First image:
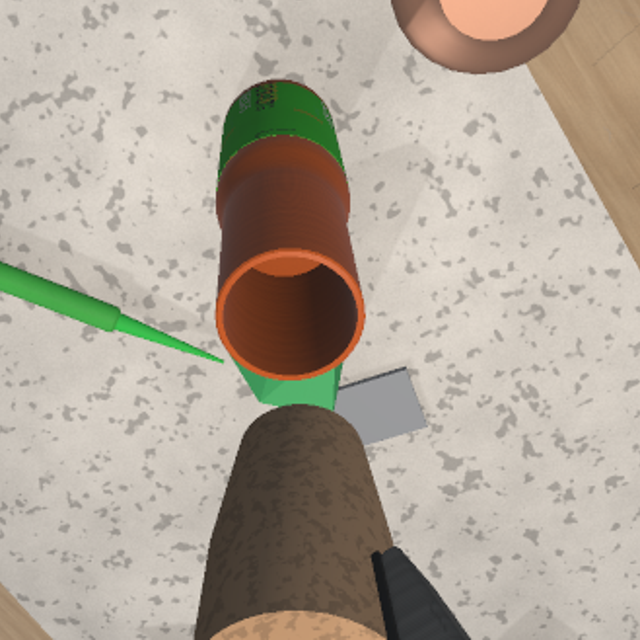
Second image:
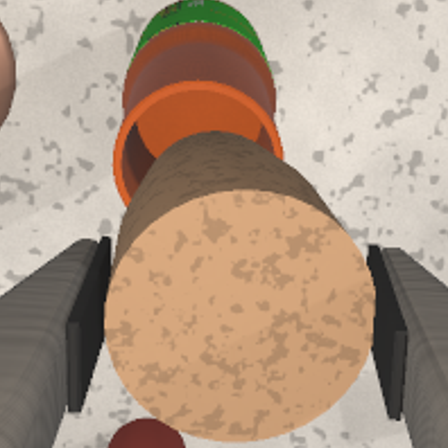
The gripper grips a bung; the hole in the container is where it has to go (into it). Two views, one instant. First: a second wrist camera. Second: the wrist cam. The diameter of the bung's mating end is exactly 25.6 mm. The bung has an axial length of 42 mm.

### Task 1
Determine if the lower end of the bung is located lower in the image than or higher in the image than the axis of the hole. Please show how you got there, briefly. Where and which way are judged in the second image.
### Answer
Tip at (214, 201), hole at (198, 165)
Gap along the axis ≈ 35.4 mm
Pushed straight in, it lands at (212, 142)
Its miss has a component of 23.3 px toward the top of the picture
Scale that way ≈ 5.79 px/mm
Offset = 23.3 / 5.79 = 4.0 mm
=> Higher
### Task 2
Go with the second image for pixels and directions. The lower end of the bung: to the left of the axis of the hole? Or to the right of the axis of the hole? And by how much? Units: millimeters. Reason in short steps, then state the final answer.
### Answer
Tip at (214, 201), hole at (198, 165)
Gap along the axis ≈ 35.4 mm
Pushed straight in, it lands at (212, 142)
Its miss has a component of 14.0 px right
Scale that way ≈ 5.99 px/mm
Offset = 14.0 / 5.99 = 2.3 mm
=> Right, 2.3 mm
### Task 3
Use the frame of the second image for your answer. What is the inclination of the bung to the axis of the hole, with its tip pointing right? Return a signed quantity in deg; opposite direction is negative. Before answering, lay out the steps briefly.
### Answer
Tip at (214, 201)
30 mm back along its center line: (232, 278)
If it were straight, that would be at (217, 278)
The difference has a component of 15.0 px right
At about 9.12 px/mm, that's 15.0 / 9.12 = 1.6 mm
Its rear end leans asin(1.6 / 30) = 3° that way, so its tip points left
=> -3
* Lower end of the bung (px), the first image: (301, 455)
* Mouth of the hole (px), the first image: (290, 317)
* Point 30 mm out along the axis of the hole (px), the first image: (296, 410)
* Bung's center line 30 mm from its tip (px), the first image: (301, 611)
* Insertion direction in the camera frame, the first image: [0.03, -0.36, 0.93]
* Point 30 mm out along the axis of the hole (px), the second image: (198, 218)
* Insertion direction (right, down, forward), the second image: [-0.06, -0.30, 0.95]
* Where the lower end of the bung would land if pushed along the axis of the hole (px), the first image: (293, 338)
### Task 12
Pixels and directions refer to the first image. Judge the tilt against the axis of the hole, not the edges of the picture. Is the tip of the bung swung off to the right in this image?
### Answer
Yes.
